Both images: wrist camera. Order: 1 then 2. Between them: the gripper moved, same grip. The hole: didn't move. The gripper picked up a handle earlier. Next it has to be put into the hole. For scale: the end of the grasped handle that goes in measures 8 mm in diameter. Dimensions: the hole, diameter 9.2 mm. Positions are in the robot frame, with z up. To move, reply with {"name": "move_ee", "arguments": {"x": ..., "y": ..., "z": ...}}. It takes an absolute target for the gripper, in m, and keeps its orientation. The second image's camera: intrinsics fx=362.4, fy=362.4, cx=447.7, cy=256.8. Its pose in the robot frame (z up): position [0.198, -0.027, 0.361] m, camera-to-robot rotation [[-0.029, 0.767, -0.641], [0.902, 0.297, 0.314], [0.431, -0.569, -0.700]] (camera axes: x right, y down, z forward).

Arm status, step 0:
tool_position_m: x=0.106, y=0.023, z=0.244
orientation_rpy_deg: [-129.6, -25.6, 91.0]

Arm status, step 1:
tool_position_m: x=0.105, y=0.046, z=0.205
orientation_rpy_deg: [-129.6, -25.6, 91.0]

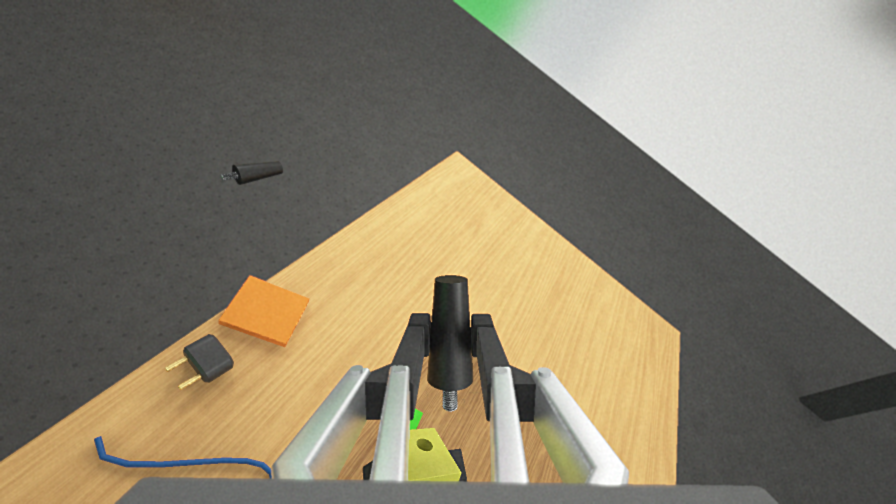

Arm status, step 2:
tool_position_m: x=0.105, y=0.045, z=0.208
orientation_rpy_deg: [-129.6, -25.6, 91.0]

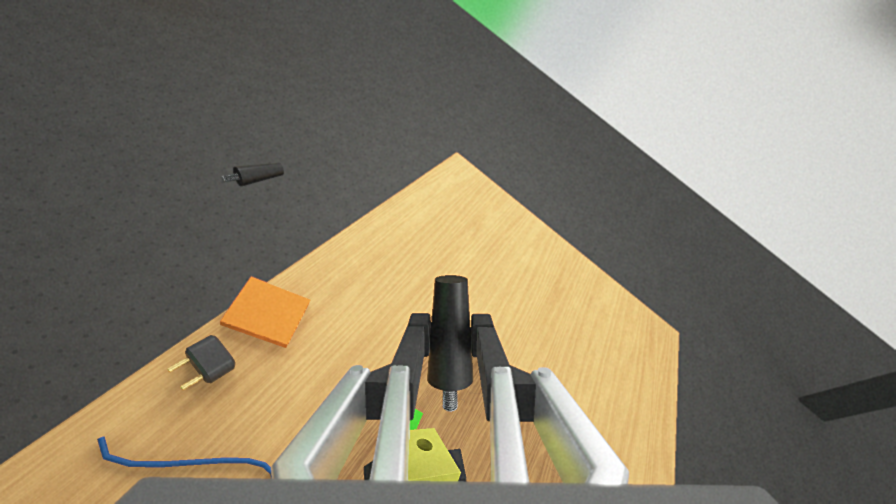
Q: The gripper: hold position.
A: {"name": "move_ee", "arguments": {"x": 0.105, "y": 0.045, "z": 0.208}}

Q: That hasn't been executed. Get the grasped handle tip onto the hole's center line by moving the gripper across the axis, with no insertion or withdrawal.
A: {"name": "move_ee", "arguments": {"x": 0.103, "y": 0.040, "z": 0.206}}
